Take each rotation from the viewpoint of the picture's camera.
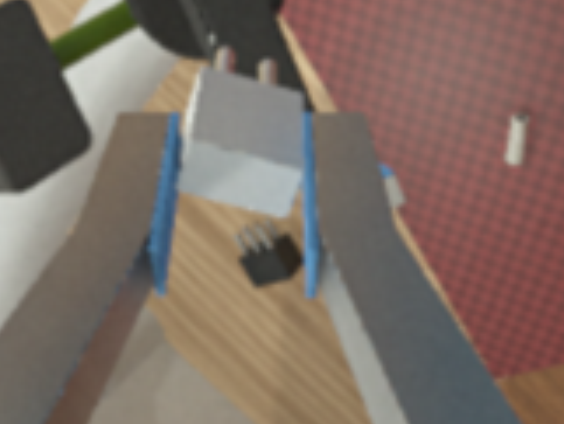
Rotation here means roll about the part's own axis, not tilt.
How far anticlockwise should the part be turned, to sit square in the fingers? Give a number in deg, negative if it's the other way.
+18
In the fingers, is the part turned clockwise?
Yes
